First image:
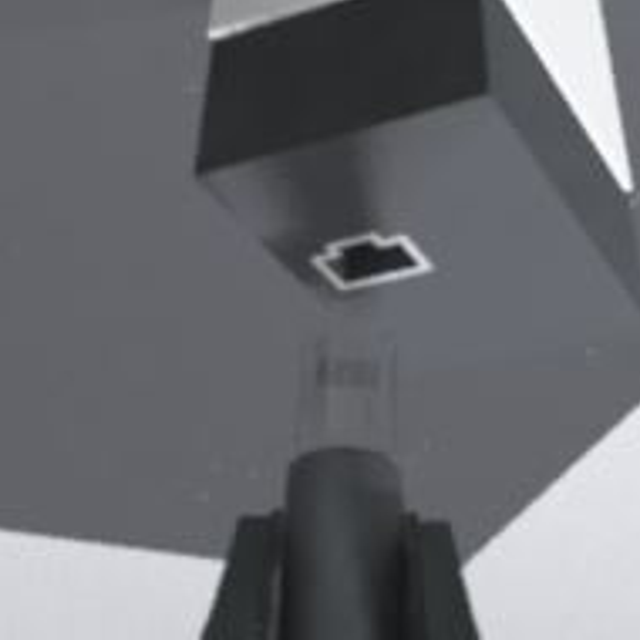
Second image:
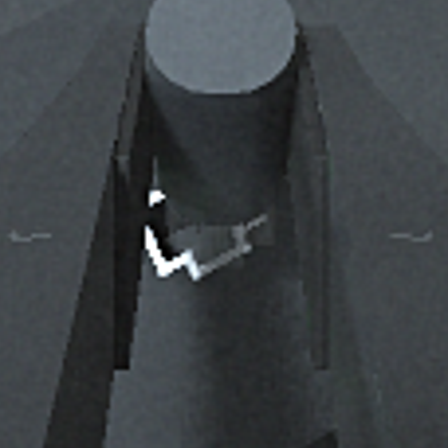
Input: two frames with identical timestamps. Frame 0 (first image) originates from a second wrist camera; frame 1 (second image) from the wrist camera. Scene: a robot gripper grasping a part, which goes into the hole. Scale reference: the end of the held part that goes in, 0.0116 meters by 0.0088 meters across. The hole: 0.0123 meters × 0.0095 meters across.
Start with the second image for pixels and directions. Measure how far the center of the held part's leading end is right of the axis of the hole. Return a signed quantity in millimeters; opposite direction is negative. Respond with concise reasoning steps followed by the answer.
Tip at (221, 217), hole at (197, 213)
Gap along the axis ≈ 14.0 mm
Pushed straight in, it lands at (221, 256)
Its miss has a component of 23.2 px right
Scale that way ≈ 8.14 px/mm
Offset = 23.2 / 8.14 = 2.9 mm
Answer: 2.9

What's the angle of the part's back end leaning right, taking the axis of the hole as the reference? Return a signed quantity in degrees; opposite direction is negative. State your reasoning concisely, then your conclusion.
Tip at (221, 217)
30 mm back along its center line: (221, 113)
If it were straight, that would be at (221, 113)
The difference has a component of 0.0 px left
At about 10.11 px/mm, that's 0.0 / 10.11 = 0.0 mm
Its back end leans asin(0.0 / 30) = 0° that way
Answer: 0

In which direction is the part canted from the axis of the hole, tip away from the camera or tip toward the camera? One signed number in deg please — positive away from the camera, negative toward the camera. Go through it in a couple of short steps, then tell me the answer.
Tip at (221, 217)
30 mm back along its center line: (221, 113)
If it were straight, that would be at (221, 113)
The difference has a component of 0.0 px away from the camera
At about 9.77 px/mm, that's 0.0 / 9.77 = 0.0 mm
Its back end leans asin(0.0 / 30) = 0° that way
Answer: 0

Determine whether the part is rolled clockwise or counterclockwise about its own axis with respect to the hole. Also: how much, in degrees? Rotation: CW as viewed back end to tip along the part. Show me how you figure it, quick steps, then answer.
Across its tip, its midline runs from (170, 217) to (271, 217)
Matched to the hole, that would run from (175, 241) to (265, 193)
So it's rolled about 28° clockwise
Answer: 28 deg clockwise

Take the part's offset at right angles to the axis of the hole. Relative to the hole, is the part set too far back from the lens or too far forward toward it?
Too far forward toward the lens, 5.3 mm.
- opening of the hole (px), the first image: (371, 263)
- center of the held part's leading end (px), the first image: (348, 344)
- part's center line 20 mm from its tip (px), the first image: (344, 514)
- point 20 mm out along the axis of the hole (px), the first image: (370, 410)
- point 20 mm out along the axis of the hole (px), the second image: (194, 153)
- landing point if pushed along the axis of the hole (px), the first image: (350, 243)

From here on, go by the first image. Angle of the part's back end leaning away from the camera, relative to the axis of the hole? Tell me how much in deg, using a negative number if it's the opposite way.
0
